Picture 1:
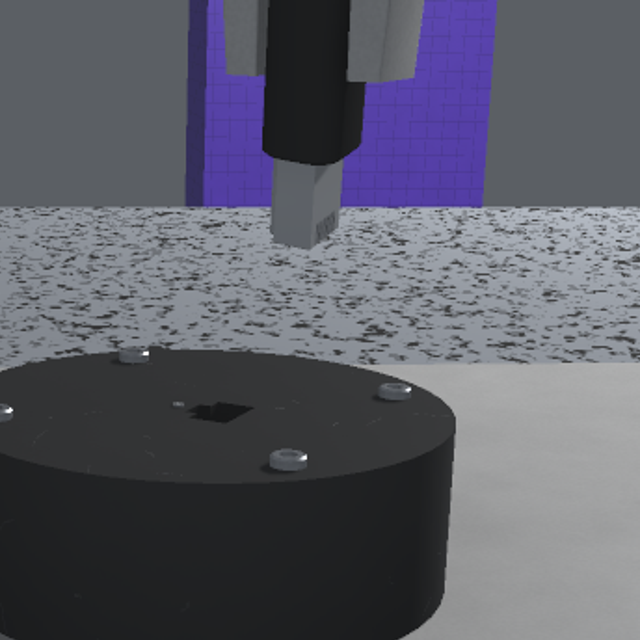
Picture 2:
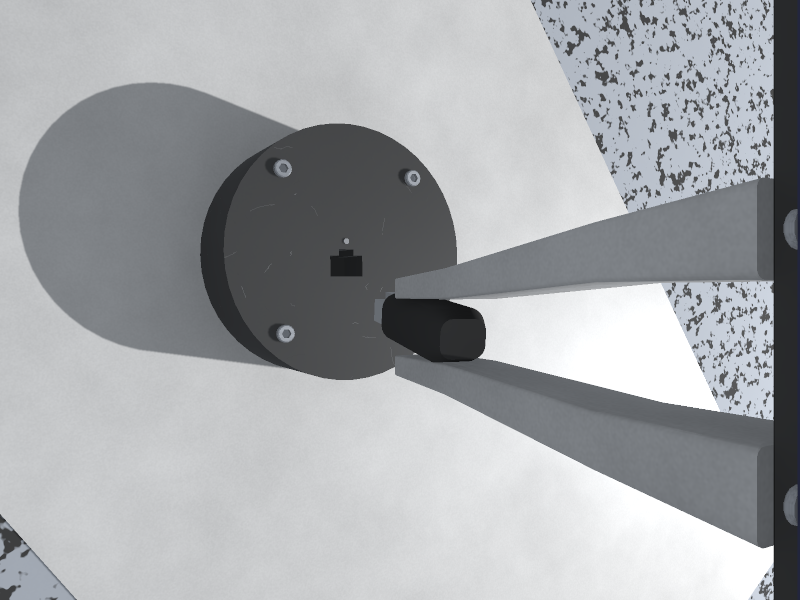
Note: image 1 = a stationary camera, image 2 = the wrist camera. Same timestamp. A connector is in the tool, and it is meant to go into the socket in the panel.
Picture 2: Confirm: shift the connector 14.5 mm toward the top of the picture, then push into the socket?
No. Tilt the connector's rear end 6 deg toward the top of the picture and 11 deg further from the camera, pivoting on its tip. Then make that move, and guide it straight in.

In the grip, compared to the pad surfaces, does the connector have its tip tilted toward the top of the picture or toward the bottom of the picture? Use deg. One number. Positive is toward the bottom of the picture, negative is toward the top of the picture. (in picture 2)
-6
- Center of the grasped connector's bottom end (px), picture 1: (306, 236)
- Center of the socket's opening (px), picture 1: (222, 412)
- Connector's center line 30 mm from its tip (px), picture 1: (317, 56)
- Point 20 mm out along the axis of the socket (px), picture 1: (225, 300)
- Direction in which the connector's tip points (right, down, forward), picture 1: [-0.03, 0.87, 0.49]
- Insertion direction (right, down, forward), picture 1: [-0.02, 0.96, 0.28]
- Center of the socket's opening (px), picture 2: (346, 265)
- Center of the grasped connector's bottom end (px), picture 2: (392, 309)
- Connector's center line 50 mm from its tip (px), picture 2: (456, 336)
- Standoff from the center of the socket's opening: 32.3 mm
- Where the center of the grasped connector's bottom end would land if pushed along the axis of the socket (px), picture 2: (347, 307)
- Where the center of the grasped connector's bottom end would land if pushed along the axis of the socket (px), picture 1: (298, 423)

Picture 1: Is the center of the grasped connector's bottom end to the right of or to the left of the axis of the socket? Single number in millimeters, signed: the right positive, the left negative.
+13.3

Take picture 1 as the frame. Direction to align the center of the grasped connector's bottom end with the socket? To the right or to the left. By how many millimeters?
Left, 13.3 mm
